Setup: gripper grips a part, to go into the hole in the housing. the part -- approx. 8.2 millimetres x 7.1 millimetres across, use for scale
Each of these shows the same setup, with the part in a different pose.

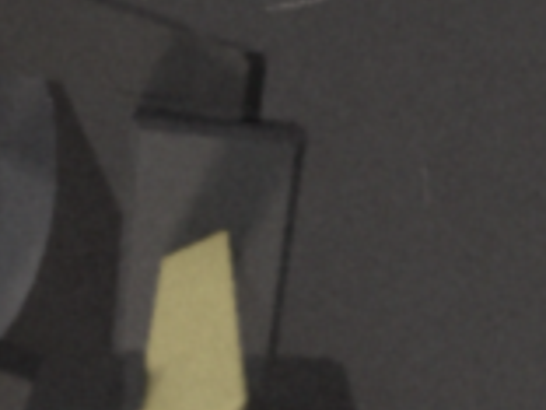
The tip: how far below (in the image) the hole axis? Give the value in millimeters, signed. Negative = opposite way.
0.0
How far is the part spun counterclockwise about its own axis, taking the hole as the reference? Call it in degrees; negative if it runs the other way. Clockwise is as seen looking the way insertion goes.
0

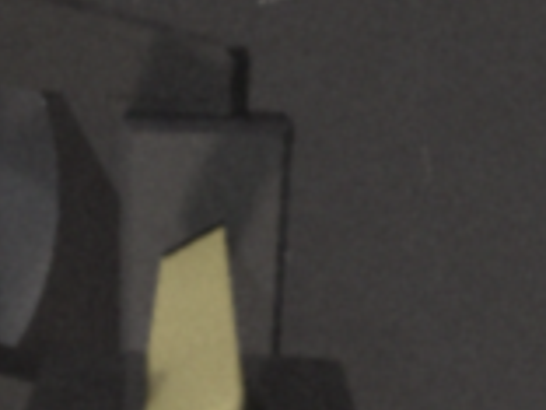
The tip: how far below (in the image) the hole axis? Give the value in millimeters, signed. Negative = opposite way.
0.0
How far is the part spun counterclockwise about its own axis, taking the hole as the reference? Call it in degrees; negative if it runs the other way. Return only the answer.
0

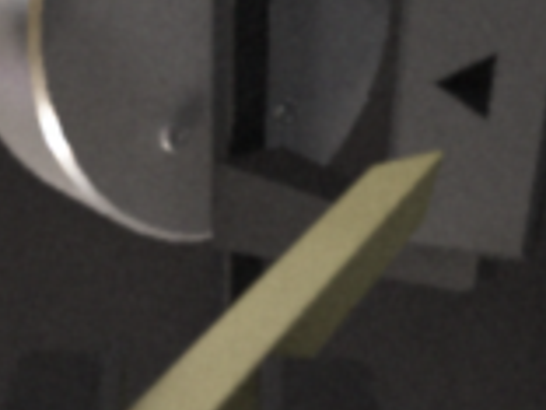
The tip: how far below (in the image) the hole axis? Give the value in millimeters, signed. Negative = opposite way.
3.8
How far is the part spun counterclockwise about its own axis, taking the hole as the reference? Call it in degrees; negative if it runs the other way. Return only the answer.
-10

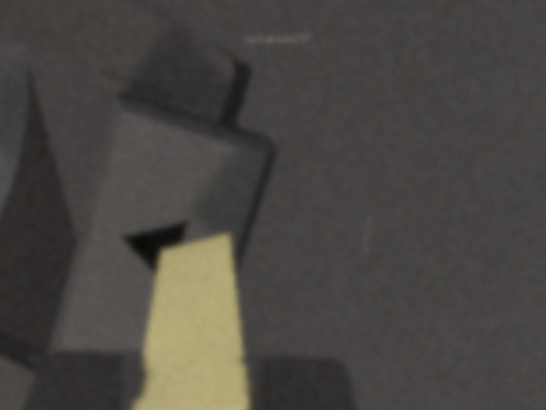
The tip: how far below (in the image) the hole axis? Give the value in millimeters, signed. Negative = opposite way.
0.6
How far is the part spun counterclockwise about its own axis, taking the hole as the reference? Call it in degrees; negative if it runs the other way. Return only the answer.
1
